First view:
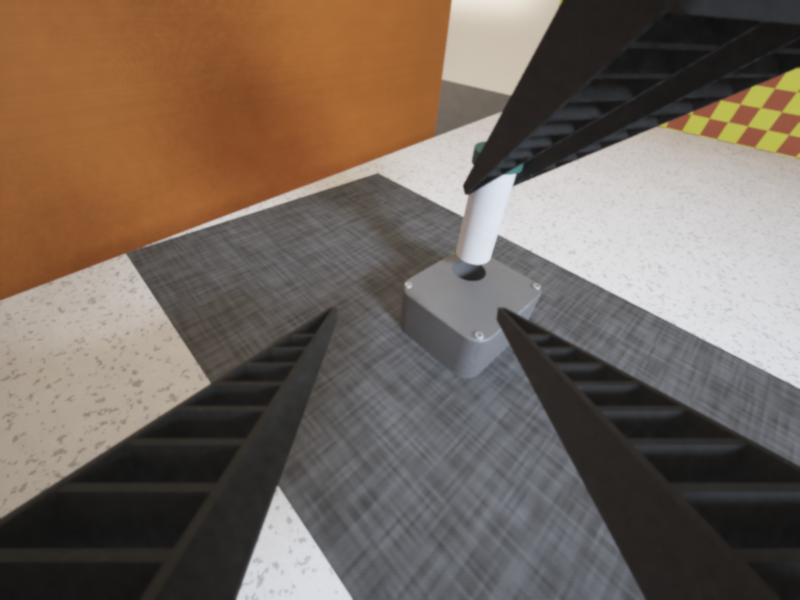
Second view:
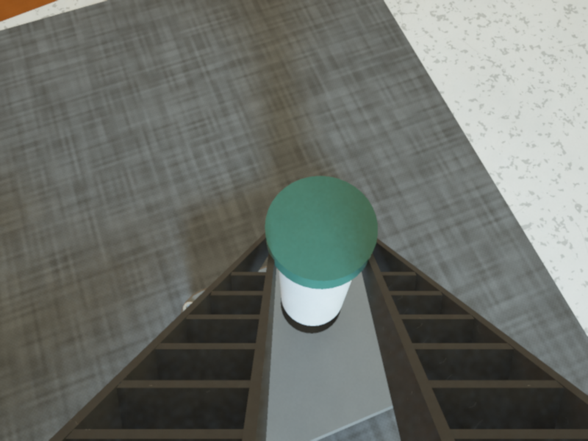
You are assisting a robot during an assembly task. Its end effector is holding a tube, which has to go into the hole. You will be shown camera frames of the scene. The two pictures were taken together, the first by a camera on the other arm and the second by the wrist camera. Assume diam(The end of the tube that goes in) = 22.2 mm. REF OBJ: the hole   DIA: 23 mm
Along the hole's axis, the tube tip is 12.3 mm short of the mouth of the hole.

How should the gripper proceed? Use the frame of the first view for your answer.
It's lined up and straight, so guide it straight in.
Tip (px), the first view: (472, 255)
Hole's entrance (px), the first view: (468, 270)
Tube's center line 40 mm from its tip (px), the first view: (488, 197)
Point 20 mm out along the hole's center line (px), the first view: (475, 245)
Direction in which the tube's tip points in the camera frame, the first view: [-0.07, 0.73, 0.68]
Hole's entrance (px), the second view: (310, 302)
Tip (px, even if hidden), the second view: (312, 294)
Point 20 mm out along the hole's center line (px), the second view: (312, 289)
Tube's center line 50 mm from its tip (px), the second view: (318, 248)
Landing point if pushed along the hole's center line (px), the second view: (311, 302)
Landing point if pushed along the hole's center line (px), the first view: (468, 270)
